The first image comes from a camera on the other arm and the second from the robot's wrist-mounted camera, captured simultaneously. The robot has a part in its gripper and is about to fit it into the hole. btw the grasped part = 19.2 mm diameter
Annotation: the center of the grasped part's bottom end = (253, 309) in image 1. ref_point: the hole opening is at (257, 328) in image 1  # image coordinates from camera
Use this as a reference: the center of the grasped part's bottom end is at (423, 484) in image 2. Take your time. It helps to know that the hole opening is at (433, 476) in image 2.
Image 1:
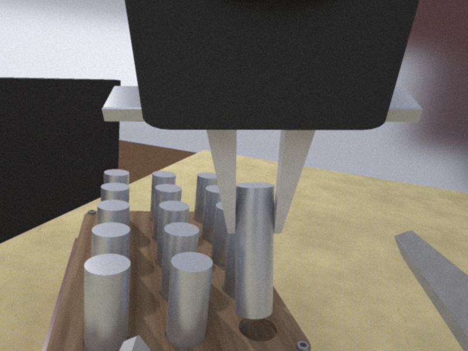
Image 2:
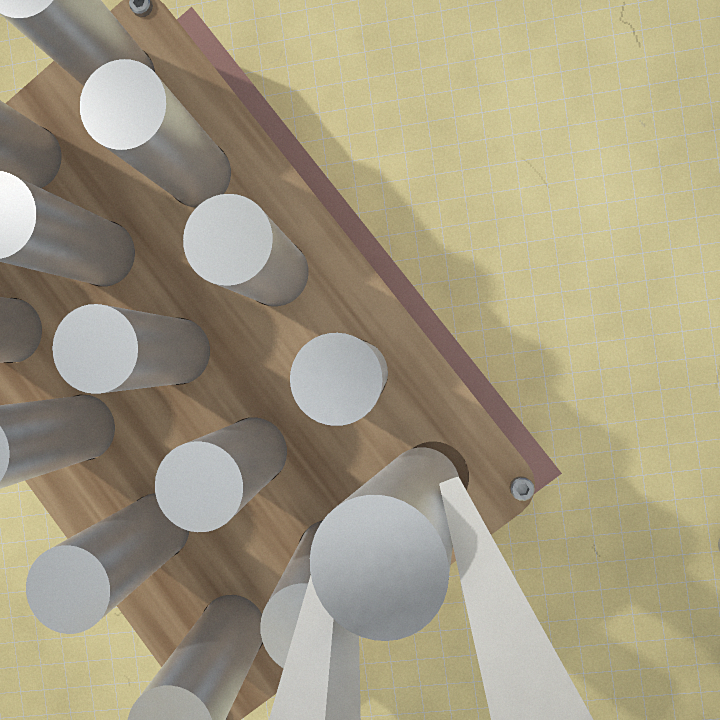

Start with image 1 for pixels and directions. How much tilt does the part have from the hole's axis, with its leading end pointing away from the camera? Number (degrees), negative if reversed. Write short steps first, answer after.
If it were straight, the part would be seen about 57° from end-on
It's seen about 63° from end-on
Its rear end leans 63 - 57 = 6° farther from the camera, so its leading end points closer to the camera
Final answer: -6
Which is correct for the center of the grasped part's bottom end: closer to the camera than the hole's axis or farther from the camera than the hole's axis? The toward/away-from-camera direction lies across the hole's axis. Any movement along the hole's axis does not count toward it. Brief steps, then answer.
Image 1: leading end at (253, 309), hole at (257, 328)
Image 2: leading end at (423, 484), hole at (433, 476)
Let g be the gap along the axis, d the offset away from image 1's camera, and s the offset to the right in image 1
s ≈ -3.3 mm
In image 1 it looks 8.4 mm out along the axis: 0.81 g + 0.58 d + 0.01 s = 8.4
In image 2 it looks 1.2 mm out along the axis: 0.24 g - 0.97 d + 0.02 s = 1.2
Solving: g = 9.6 mm, d = 1.1 mm
Final answer: farther
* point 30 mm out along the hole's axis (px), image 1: (265, 276)
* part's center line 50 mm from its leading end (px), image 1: (254, 214)
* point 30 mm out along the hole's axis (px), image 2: (443, 509)
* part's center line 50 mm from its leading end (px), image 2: (393, 536)
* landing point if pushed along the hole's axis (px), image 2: (421, 475)
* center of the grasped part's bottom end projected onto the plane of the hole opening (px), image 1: (251, 325)
